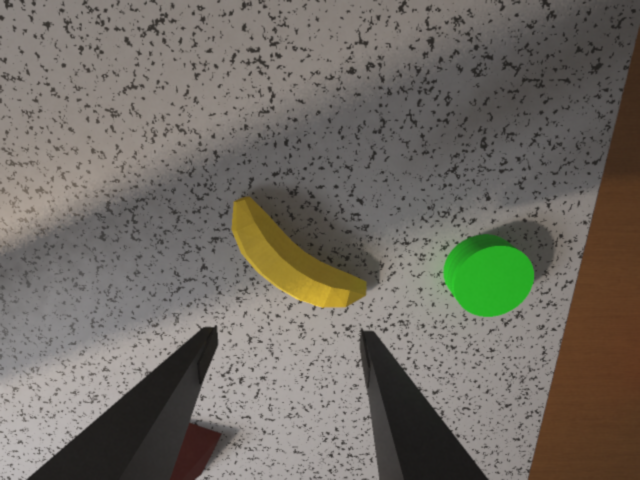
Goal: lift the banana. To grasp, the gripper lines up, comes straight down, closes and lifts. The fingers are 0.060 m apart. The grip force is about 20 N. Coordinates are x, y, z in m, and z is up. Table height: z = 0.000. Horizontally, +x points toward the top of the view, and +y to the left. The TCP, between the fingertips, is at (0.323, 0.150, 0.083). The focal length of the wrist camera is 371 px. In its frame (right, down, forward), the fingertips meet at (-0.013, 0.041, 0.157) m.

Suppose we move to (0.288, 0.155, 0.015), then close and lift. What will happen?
The fingers miss it, and close on air.

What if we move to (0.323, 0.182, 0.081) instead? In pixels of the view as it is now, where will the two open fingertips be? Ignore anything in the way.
(144, 332) and (284, 335)

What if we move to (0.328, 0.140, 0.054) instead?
(252, 291) and (374, 294)

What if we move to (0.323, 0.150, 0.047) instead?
(235, 293) and (352, 296)

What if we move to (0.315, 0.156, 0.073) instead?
(212, 336) and (344, 339)

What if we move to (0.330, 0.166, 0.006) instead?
(223, 251) and (321, 253)

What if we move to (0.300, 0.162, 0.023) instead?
(227, 307) and (327, 309)

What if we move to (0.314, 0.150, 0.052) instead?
(235, 313) and (353, 316)
